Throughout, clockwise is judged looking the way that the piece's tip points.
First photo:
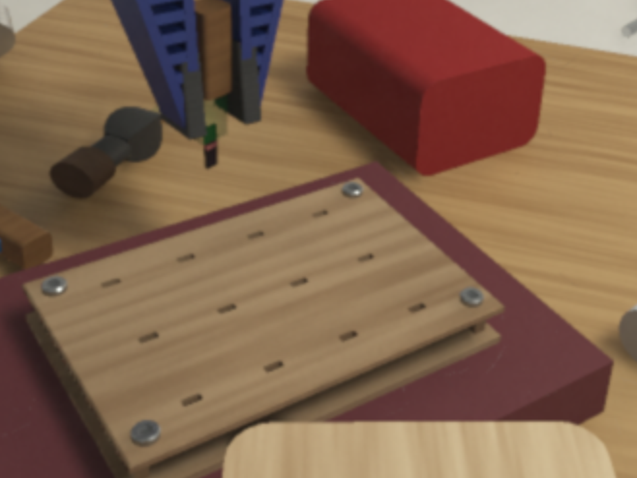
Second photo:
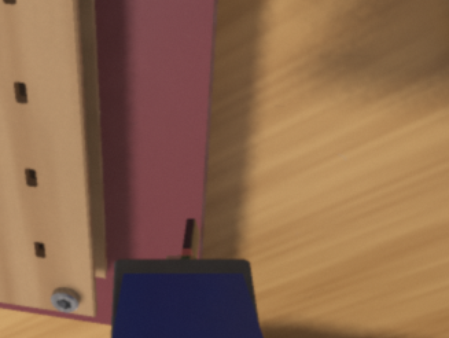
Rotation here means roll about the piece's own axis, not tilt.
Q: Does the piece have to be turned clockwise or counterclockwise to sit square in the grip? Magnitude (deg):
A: 15° clockwise
